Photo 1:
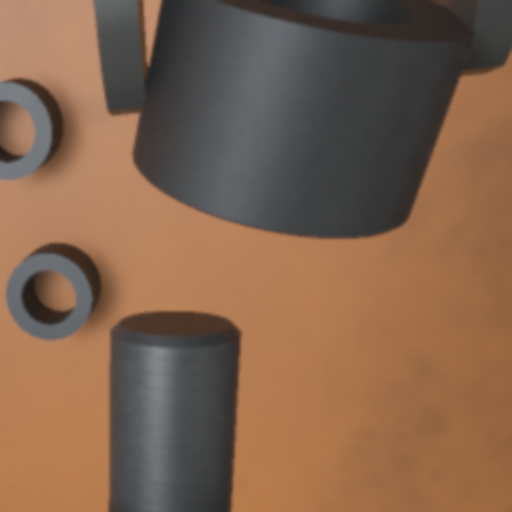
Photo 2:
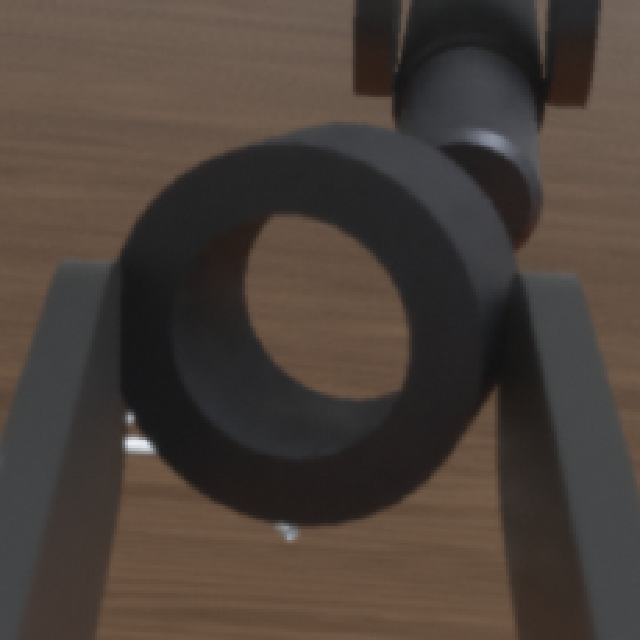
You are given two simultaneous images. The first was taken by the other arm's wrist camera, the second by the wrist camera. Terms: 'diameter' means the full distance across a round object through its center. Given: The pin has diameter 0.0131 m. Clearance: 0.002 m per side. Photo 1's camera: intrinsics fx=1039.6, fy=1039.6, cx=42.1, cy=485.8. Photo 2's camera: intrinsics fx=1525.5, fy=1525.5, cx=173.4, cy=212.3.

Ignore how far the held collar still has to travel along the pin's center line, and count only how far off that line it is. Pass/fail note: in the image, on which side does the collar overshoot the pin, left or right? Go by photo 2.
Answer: Left
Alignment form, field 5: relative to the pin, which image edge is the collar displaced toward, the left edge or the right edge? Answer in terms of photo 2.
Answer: Left edge
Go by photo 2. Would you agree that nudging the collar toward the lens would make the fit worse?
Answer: No
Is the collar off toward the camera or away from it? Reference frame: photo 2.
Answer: away
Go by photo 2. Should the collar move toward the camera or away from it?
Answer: toward
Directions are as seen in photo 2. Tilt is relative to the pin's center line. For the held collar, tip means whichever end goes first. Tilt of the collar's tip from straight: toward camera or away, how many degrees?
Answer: Away, 13°
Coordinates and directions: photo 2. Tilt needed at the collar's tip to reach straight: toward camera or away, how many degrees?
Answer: Toward, 13°
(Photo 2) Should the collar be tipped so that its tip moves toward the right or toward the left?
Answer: Its tip should move toward the left.
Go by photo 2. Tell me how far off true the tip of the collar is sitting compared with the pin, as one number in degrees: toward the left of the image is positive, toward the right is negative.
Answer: -11°
